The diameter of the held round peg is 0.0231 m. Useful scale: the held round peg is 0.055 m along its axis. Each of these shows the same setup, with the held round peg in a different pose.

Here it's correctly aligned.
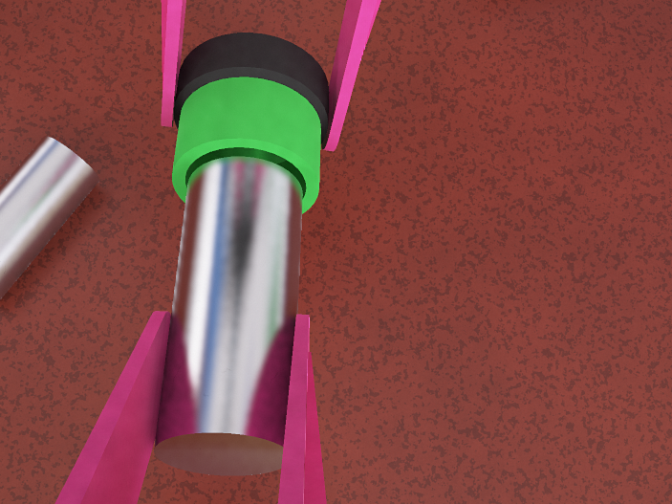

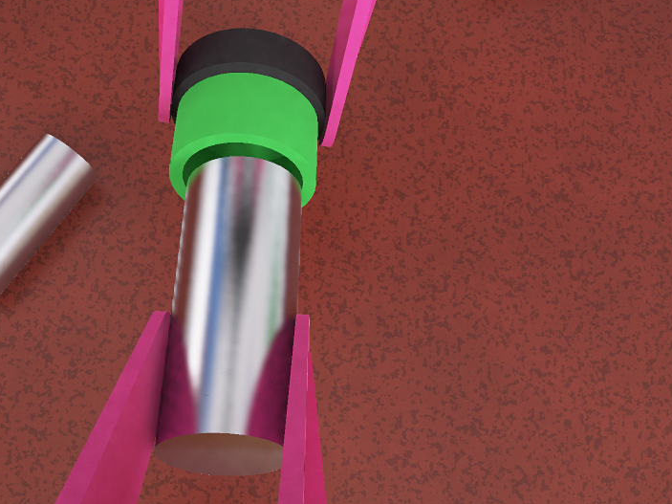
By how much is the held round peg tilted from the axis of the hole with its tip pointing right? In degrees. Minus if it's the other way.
0

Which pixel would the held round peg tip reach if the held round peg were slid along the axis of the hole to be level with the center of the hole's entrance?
(245, 180)

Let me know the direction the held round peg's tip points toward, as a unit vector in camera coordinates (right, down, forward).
[0.00, -0.87, 0.49]

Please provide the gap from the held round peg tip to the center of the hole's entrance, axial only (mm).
2.8 mm

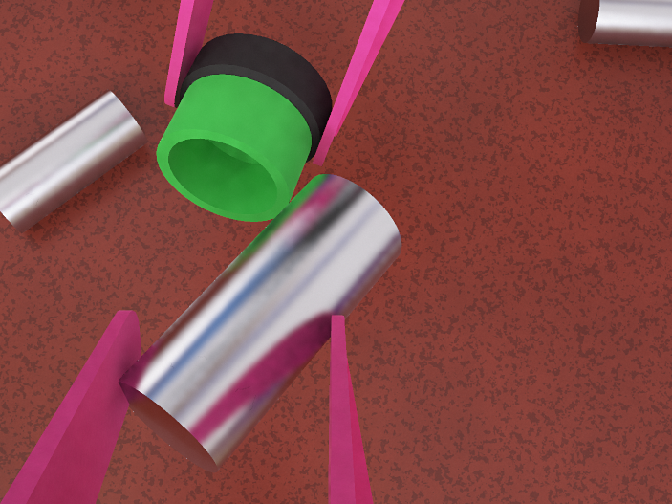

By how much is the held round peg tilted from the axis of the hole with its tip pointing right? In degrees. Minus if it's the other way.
19

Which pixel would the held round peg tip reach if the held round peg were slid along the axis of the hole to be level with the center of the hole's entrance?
(360, 200)

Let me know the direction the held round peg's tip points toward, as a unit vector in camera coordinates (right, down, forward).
[0.59, -0.69, 0.42]

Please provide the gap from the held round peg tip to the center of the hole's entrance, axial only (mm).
4.9 mm

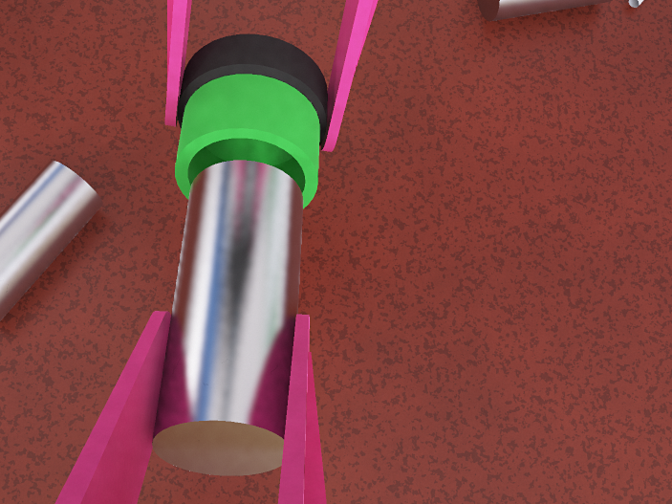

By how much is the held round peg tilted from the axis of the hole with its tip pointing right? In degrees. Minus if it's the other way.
0

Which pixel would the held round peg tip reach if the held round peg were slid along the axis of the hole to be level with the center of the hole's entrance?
(248, 178)

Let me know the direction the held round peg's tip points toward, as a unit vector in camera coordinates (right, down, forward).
[0.01, -0.82, 0.57]

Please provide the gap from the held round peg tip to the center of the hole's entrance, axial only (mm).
5.4 mm

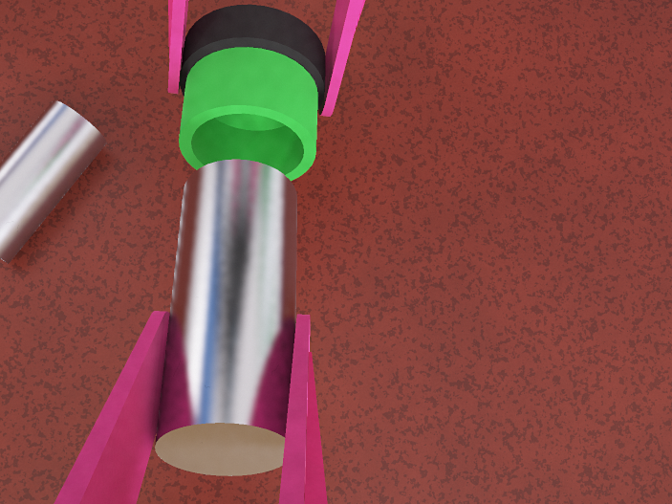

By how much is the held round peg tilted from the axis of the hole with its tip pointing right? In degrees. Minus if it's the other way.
-1

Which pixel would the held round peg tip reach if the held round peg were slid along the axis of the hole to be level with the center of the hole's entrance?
(245, 136)

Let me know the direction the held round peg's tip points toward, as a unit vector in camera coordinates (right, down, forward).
[-0.02, -0.83, 0.55]

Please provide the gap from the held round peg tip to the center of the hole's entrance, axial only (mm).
15.5 mm

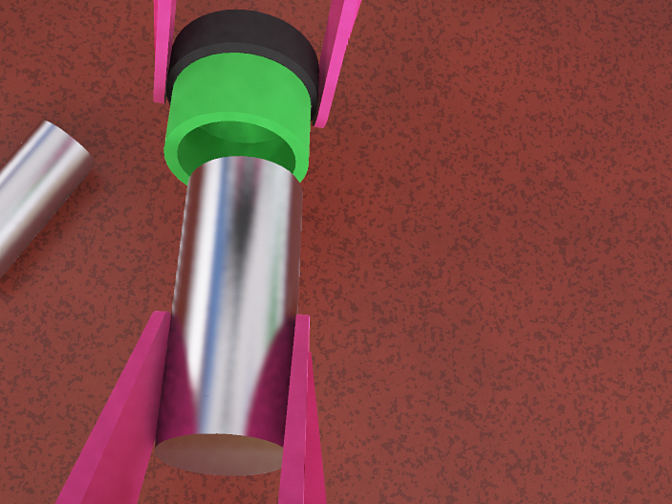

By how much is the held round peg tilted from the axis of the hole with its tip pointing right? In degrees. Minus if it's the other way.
0

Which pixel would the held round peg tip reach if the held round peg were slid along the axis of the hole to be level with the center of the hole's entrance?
(248, 159)

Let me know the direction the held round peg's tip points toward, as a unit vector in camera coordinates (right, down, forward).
[0.01, -0.87, 0.49]

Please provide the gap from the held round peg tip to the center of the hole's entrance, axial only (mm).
8.1 mm

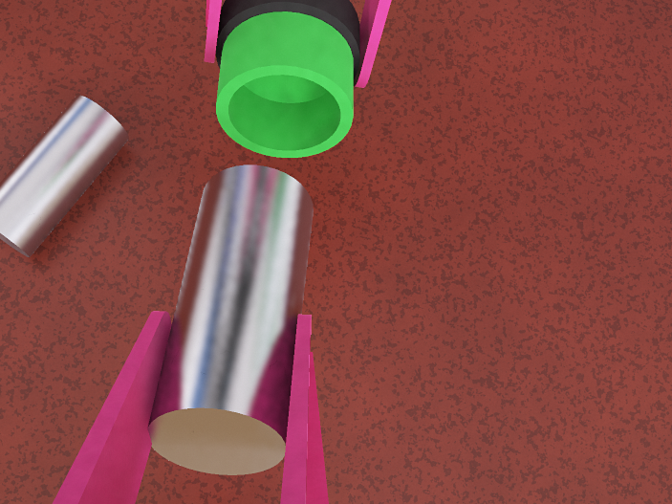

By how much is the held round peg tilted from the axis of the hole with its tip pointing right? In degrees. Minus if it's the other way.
4

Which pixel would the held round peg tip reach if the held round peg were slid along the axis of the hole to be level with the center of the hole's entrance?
(263, 123)

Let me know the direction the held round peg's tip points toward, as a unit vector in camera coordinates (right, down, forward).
[0.06, -0.78, 0.63]

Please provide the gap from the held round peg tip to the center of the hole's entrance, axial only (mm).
22.1 mm

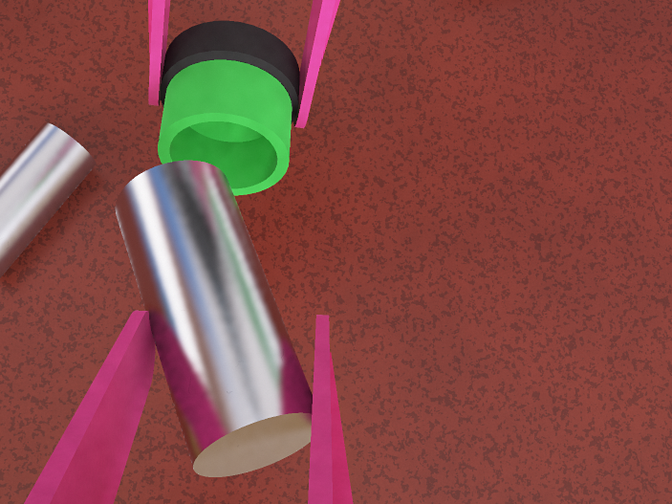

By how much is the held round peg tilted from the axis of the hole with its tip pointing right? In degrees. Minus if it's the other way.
-21

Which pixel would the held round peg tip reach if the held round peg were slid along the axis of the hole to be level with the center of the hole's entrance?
(184, 116)

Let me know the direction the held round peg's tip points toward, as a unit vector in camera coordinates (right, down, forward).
[-0.36, -0.81, 0.46]

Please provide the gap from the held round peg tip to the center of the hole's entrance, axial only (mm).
21.8 mm
